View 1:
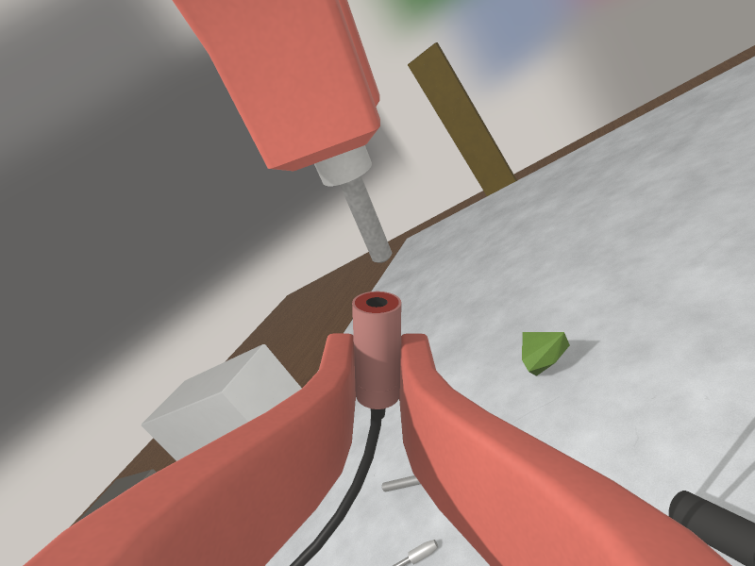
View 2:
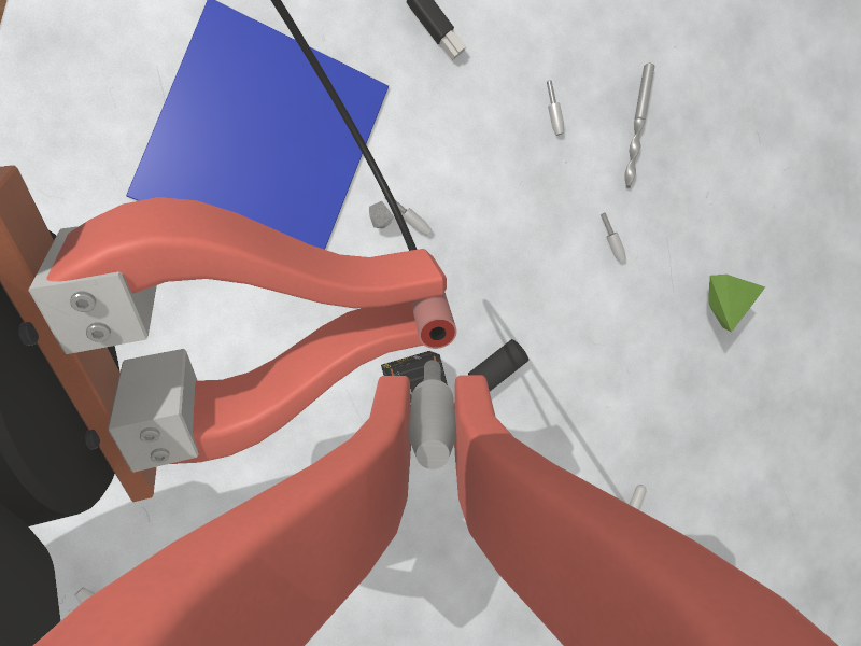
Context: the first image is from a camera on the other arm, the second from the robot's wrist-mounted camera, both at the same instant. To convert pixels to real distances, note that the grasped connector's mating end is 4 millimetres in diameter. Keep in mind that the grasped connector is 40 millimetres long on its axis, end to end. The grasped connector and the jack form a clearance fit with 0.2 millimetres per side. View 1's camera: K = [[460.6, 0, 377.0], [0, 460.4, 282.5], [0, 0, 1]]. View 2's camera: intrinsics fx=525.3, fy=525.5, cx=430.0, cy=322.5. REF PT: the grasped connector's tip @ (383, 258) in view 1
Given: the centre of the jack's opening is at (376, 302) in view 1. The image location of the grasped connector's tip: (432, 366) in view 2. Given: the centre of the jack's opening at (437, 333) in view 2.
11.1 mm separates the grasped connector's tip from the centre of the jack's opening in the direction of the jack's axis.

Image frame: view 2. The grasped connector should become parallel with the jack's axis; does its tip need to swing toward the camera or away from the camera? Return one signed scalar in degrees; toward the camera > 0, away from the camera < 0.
21

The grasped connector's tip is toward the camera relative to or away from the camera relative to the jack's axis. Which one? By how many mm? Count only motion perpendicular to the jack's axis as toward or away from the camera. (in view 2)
1 mm away

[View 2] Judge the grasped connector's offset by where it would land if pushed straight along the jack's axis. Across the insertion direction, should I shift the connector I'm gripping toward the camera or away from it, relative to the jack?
I should shift it toward the camera.
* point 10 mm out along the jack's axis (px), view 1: (376, 257)
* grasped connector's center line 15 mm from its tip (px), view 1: (353, 188)
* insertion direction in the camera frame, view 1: [0.01, 0.90, 0.43]
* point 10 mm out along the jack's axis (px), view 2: (444, 358)
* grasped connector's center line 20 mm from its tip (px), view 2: (432, 402)
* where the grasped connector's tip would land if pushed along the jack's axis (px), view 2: (425, 338)
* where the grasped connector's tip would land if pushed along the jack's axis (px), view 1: (383, 309)
